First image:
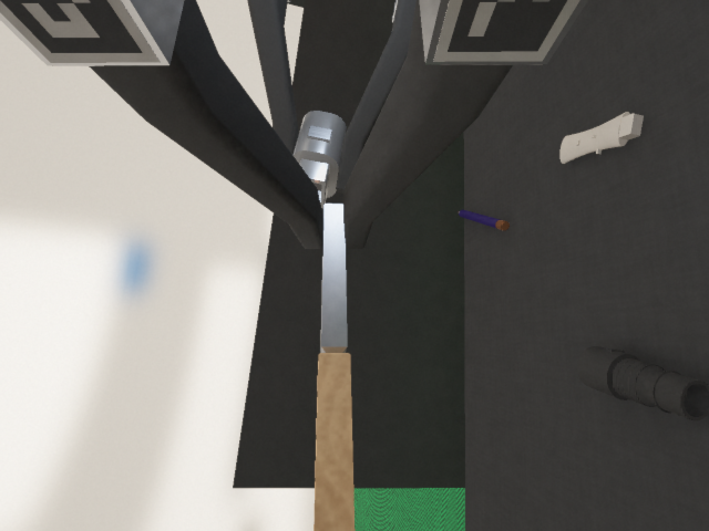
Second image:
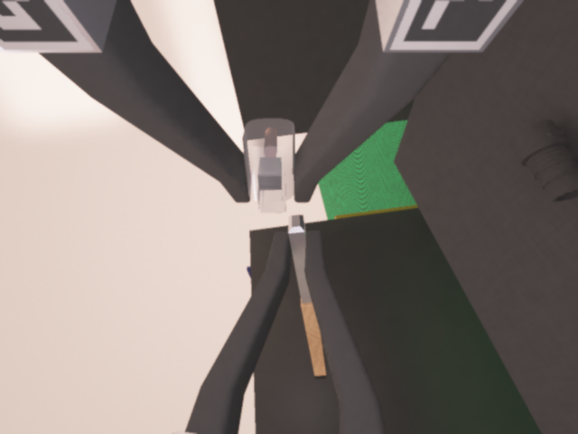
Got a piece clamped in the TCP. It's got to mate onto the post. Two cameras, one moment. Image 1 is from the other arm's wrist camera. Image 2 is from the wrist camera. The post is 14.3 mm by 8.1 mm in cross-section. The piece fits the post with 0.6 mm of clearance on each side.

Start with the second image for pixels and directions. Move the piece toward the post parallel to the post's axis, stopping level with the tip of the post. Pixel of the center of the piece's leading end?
[276, 219]

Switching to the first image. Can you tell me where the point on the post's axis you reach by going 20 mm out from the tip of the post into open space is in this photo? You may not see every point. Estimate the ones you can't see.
[333, 177]

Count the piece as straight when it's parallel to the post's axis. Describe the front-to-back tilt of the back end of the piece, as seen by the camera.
Leaning toward the camera

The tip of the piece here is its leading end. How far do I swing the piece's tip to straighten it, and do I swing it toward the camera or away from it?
4°, toward the camera

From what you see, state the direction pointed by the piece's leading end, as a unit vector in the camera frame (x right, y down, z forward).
[-0.12, 0.88, -0.45]

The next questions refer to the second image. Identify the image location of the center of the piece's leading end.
[272, 201]

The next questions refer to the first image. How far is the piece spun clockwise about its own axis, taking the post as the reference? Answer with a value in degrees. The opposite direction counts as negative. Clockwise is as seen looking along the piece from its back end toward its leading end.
-1

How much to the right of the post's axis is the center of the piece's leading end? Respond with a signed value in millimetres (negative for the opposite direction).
-10.0

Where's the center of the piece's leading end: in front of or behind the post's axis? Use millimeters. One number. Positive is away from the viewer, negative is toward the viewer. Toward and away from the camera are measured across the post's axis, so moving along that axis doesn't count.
2.7

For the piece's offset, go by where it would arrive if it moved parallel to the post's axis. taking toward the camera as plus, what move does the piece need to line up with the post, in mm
+2.7 mm

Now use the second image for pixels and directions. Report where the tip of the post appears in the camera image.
[295, 220]

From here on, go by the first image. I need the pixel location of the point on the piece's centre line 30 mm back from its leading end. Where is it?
[322, 146]

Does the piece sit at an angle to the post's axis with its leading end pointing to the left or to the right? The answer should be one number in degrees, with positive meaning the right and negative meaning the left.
-8

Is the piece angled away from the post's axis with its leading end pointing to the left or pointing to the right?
left

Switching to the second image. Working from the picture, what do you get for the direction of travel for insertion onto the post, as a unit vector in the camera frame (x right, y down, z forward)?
[0.15, 0.80, 0.58]

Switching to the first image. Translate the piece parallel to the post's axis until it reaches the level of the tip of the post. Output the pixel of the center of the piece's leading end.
[309, 214]

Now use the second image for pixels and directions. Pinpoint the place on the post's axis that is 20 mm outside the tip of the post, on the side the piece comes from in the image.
[290, 187]

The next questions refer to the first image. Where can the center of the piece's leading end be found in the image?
[310, 194]

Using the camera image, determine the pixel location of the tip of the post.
[333, 211]

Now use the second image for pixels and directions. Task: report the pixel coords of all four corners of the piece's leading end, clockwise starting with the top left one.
[260, 190], [285, 190], [286, 213], [258, 213]

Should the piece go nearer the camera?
Yes

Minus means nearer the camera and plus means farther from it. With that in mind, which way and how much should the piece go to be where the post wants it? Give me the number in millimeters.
-3.9 mm
